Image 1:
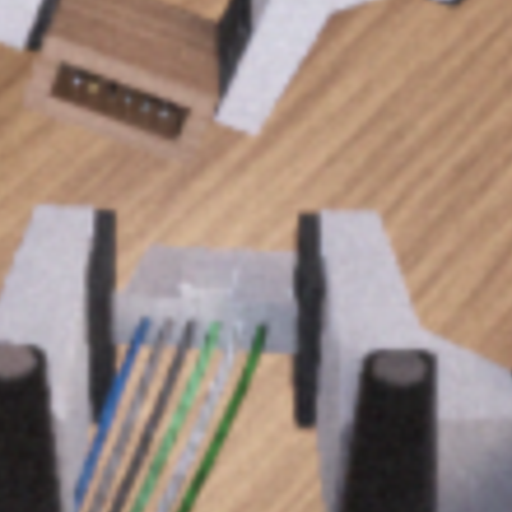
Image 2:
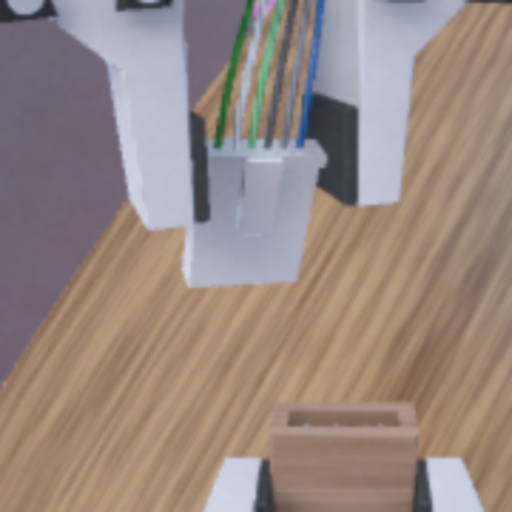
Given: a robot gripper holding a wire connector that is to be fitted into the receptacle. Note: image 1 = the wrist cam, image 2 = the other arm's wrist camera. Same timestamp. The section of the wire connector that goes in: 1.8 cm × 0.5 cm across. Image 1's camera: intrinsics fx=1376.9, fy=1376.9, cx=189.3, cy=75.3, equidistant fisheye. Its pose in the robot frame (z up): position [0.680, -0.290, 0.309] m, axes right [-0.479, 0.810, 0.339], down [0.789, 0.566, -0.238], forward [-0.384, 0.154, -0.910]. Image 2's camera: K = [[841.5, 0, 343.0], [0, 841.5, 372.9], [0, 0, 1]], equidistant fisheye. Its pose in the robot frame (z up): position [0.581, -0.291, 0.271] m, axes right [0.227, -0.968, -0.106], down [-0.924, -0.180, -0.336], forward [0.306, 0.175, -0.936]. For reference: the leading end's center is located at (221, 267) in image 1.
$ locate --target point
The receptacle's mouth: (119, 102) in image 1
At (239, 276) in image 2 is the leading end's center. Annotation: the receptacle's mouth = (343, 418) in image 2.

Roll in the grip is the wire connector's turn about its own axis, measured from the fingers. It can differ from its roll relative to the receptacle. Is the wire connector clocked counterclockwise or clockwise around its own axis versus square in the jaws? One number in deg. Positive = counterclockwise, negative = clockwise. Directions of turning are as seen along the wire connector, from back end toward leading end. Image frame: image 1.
-0.8
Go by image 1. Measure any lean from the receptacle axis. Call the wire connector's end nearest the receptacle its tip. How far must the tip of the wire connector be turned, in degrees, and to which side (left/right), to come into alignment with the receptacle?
5.9 degrees, left
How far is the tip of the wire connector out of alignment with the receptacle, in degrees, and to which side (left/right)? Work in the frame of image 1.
5.9 degrees, right
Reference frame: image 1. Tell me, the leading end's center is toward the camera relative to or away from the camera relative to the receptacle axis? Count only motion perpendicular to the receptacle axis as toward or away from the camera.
Away
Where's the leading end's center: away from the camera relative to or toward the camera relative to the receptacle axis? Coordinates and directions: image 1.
Away
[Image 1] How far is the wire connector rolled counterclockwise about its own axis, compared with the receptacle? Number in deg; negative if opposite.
21.2
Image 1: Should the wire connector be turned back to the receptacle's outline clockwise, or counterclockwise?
clockwise
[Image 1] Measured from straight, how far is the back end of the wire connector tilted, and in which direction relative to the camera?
17.5°, toward the camera
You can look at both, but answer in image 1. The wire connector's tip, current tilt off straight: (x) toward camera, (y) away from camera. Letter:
y
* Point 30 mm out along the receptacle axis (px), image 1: (102, 216)
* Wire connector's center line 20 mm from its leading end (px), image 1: (206, 314)
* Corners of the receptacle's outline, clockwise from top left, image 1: (61, 60), (191, 108), (176, 142), (47, 95)
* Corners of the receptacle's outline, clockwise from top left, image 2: (289, 410), (397, 410), (399, 427), (287, 427)
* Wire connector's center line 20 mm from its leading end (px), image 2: (255, 169)
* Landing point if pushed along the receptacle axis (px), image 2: (246, 404)
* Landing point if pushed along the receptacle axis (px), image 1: (221, 175)
